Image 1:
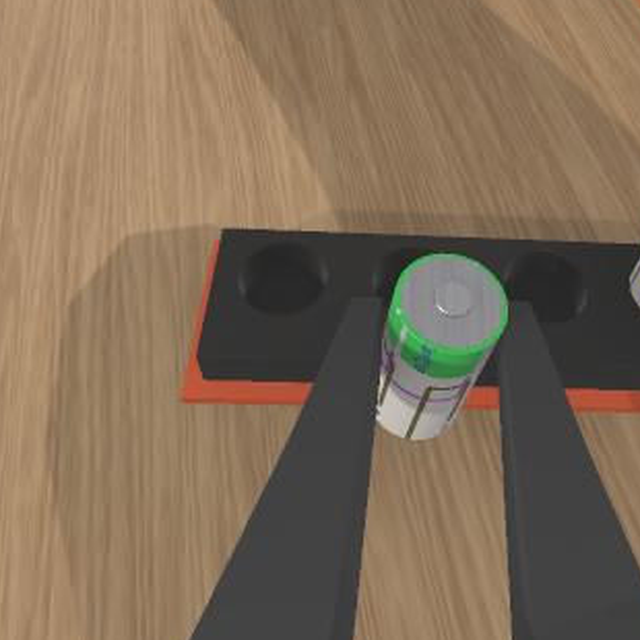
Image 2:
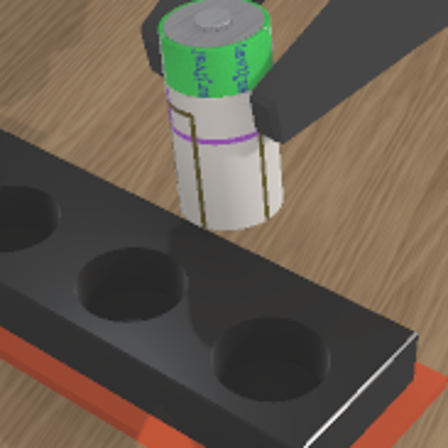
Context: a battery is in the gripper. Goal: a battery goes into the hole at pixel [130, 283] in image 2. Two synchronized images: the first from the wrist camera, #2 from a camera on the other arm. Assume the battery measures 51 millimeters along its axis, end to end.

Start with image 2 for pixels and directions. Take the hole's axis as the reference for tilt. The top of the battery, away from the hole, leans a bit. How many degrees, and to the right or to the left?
4° to the left

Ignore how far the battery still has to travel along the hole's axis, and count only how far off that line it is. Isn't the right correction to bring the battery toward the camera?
Yes

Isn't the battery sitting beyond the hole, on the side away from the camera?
Yes

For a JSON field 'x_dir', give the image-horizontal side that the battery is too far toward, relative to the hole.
right

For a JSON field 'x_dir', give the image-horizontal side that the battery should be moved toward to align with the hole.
left

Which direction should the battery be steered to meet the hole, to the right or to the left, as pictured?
It should be steered to the left.

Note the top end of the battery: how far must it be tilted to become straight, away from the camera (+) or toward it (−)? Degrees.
-4°

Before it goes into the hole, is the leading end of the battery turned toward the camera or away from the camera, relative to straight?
toward
